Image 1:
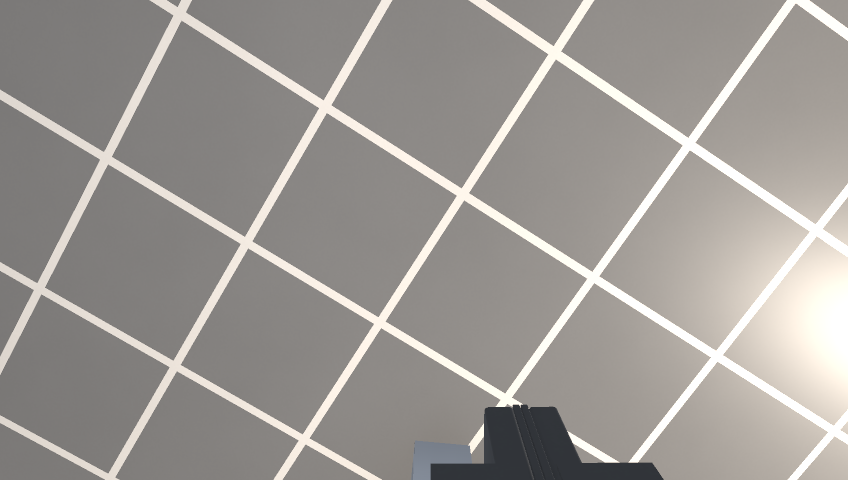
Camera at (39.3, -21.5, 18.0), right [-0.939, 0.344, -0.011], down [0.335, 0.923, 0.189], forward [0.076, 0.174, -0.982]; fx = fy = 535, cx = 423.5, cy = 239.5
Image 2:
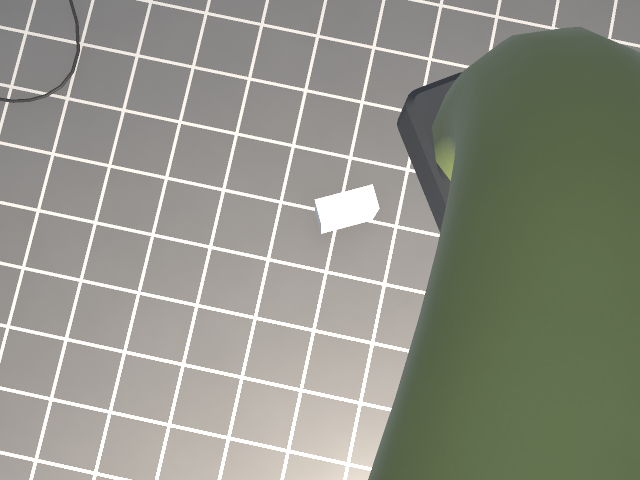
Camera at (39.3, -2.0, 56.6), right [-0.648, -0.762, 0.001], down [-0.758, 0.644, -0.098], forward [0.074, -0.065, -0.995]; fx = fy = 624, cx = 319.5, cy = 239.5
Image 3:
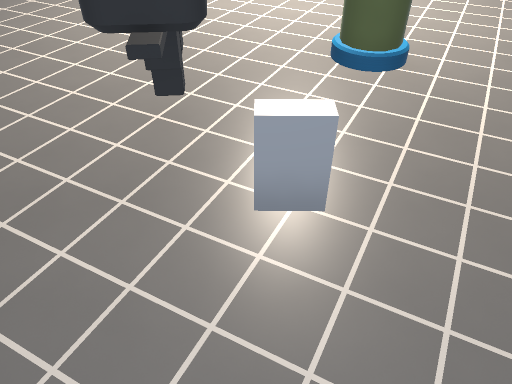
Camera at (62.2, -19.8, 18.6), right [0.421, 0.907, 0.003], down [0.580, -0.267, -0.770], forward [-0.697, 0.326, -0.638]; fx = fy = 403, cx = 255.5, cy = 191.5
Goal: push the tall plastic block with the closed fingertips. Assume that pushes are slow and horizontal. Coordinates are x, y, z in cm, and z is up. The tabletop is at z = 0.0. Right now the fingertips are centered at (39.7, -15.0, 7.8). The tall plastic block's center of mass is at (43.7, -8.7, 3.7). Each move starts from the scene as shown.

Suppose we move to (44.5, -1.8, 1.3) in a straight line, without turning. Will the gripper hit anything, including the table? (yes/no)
yes

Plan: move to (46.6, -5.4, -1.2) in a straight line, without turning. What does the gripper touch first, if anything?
The tall plastic block
